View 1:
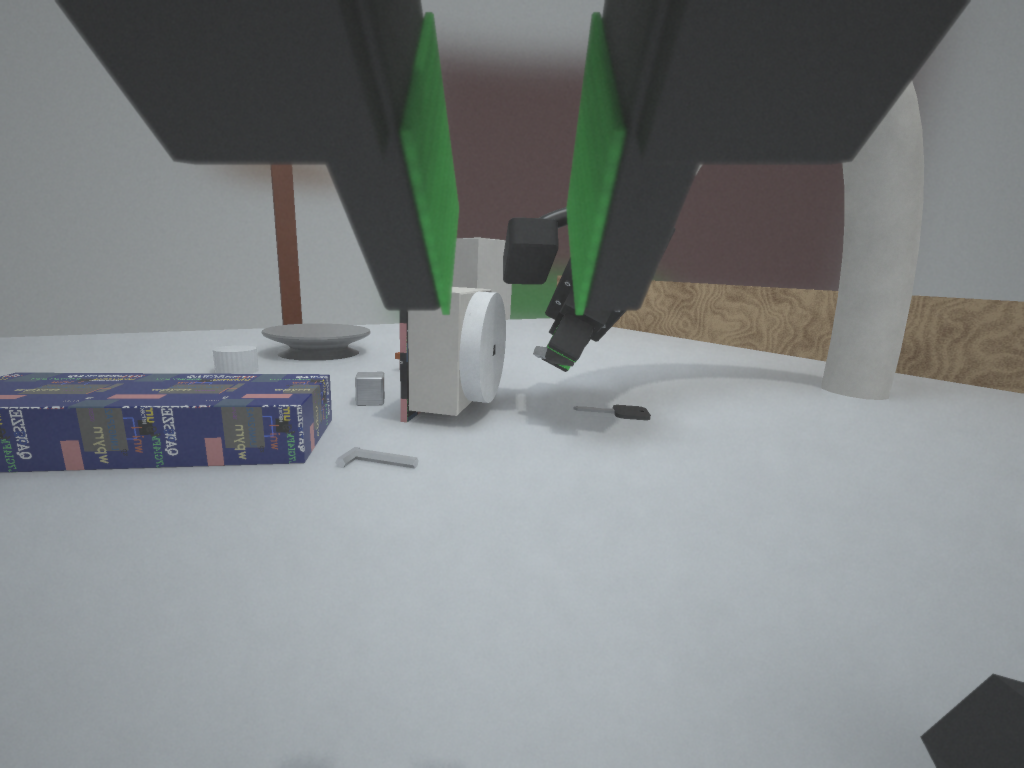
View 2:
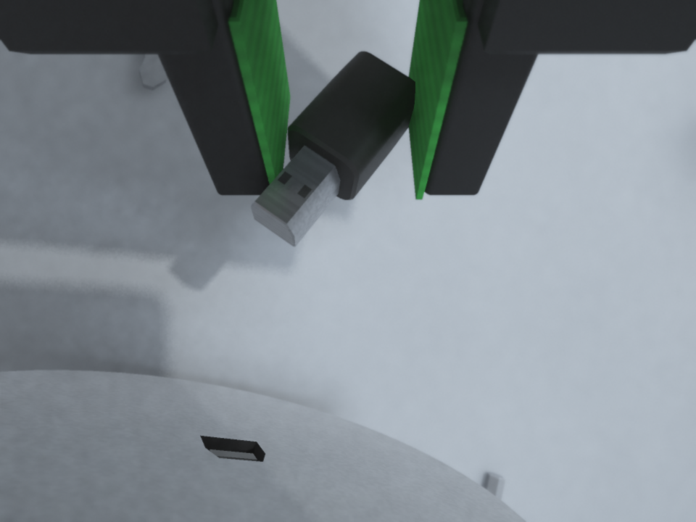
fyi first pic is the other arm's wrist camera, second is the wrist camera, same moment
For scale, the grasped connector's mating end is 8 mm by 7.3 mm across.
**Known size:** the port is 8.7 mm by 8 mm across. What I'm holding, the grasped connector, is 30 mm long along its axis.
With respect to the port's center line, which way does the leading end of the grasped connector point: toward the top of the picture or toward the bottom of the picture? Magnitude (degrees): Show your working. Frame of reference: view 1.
Leading end at (536, 351)
20 mm back along its center line: (559, 355)
If it were straight, that would be at (562, 353)
The difference has a component of 1.7 px toward the bottom of the picture
At about 1.34 px/mm, that's 1.7 / 1.34 = 1.3 mm
Its back end leans asin(1.3 / 20) = 4° that way, so its leading end points toward the top of the picture
=> Up, 4°
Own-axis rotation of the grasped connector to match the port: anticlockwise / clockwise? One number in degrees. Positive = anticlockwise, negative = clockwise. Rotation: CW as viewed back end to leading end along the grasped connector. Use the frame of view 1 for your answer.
27
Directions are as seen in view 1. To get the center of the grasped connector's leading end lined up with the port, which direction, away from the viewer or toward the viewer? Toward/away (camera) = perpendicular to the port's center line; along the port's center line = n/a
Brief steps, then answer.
View 1: leading end at (536, 351), port at (494, 350)
View 2: leading end at (271, 224), port at (235, 448)
Let g be the gap along the axis, d the offset away from view 1's camera, and s the offset downward in view 1
s ≈ -1.7 mm
In view 1 it looks 32.2 mm out along the axis: 0.97 g + 0.23 d = 32.2
In view 2 it looks -3.7 mm across the axis (right is positive): -0.99 d - 0.13 s = -3.7
Solving: g = 32.3 mm, d = 4.0 mm
=> Toward
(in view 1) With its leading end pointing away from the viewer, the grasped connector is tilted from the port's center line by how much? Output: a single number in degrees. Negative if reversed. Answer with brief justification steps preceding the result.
If it were straight, the grasped connector would be seen about 82° from end-on
It's seen about 60° from end-on
Its back end leans 82 - 60 = 22° toward the viewer, so its leading end points away from the viewer
=> 22
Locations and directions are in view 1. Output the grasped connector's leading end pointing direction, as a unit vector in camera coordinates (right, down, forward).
[-0.82, -0.17, 0.54]
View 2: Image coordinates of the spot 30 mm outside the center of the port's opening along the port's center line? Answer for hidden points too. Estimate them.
(292, 247)
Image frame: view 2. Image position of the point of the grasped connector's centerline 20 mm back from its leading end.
(349, 133)
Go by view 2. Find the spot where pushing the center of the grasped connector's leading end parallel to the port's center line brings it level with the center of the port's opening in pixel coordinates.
(206, 448)
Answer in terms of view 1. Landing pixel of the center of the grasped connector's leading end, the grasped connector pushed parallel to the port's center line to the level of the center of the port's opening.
(495, 347)
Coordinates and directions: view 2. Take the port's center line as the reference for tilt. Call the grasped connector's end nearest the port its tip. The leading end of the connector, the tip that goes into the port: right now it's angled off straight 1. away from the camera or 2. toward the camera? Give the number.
2
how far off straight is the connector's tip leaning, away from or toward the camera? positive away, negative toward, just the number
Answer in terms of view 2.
-7°
